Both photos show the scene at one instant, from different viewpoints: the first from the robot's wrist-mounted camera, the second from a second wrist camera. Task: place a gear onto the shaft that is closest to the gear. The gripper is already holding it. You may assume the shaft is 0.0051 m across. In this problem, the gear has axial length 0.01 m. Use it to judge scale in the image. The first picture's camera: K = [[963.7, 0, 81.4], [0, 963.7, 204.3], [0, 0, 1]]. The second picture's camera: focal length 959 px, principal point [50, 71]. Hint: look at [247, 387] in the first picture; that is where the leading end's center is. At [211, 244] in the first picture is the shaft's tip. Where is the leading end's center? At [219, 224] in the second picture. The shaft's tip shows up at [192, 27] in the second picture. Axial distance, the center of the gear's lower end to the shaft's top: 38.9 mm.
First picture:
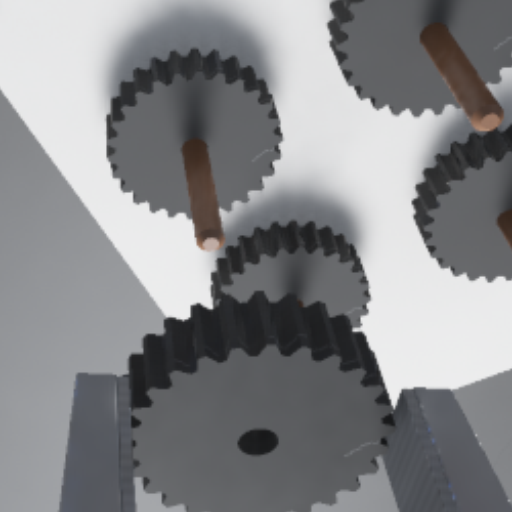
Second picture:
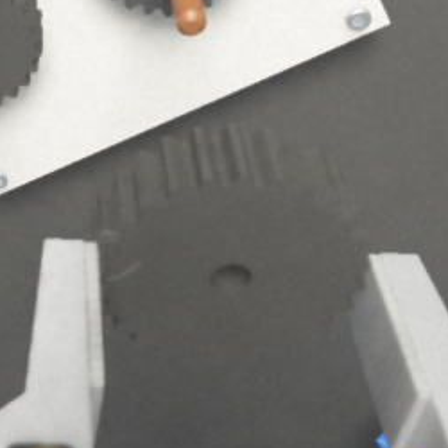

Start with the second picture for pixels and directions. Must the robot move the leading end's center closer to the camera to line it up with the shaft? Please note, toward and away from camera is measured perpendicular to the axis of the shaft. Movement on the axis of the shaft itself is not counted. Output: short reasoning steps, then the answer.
The second picture: leading end at [219, 224], shaft at [192, 27]
The first picture: leading end at [247, 387], shaft at [211, 244]
Let g be the gap along the axis, d the offset away from the second picture's camera, and s the offset to the right in the second picture
s ≈ -1.9 mm
In the second picture it looks 26.7 mm out along the axis: 0.57 g + 0.82 d + 0.01 s = 26.7
In the first picture it looks 20.2 mm out along the axis: 0.63 g - 0.77 d + 0.03 s = 20.2
Solving: g = 38.9 mm, d = 5.5 mm
So: yes
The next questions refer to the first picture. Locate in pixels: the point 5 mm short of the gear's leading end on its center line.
[253, 414]
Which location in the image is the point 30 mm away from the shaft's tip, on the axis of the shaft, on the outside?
[232, 370]
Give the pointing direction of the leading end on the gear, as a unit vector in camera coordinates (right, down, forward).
[0.00, -0.59, 0.81]
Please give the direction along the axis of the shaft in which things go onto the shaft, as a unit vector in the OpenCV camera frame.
[0.00, -0.59, 0.81]
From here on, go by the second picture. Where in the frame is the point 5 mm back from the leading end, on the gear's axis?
[225, 251]
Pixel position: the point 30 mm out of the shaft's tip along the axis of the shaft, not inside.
[218, 147]
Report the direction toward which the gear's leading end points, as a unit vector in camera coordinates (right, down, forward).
[0.00, -0.59, 0.81]
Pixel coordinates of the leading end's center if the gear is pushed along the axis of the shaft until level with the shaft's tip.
[186, 57]
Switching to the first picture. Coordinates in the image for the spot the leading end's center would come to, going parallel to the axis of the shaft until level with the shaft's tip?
[216, 217]
